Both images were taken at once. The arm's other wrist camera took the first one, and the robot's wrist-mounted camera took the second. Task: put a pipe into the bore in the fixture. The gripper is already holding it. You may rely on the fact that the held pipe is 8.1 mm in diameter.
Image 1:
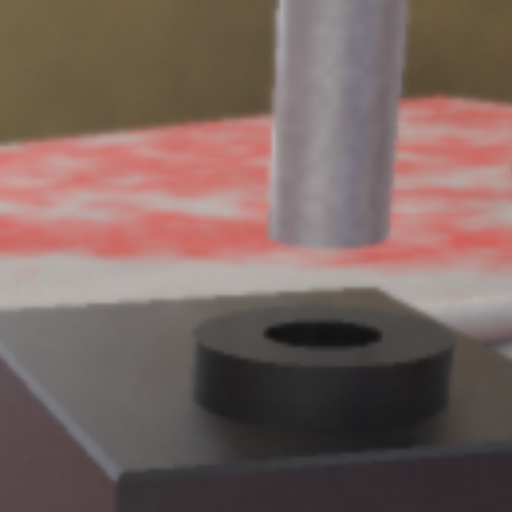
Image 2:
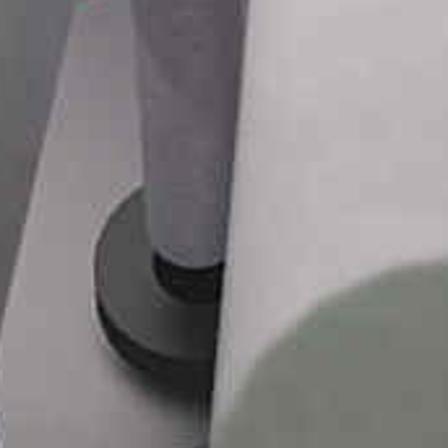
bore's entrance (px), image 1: [323, 334]
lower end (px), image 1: [327, 237]
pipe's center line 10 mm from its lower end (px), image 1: [338, 71]
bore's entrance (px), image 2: [203, 260]
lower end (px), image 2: [197, 223]
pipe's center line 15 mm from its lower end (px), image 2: [191, 107]
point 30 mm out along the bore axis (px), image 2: [193, 25]
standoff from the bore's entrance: 0.0066 m
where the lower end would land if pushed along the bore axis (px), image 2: [199, 270]
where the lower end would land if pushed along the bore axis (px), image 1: [321, 337]

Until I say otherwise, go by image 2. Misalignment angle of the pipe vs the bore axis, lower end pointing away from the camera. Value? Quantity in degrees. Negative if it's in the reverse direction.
0

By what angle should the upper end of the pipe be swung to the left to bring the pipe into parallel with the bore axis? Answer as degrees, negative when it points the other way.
0

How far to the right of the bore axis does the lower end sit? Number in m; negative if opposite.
-0.0004

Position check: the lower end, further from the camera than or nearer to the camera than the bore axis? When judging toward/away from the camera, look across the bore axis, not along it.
nearer

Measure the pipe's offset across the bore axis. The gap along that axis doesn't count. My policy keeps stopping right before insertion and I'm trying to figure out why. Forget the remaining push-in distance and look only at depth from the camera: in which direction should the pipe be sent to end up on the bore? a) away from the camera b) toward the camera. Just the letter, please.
a
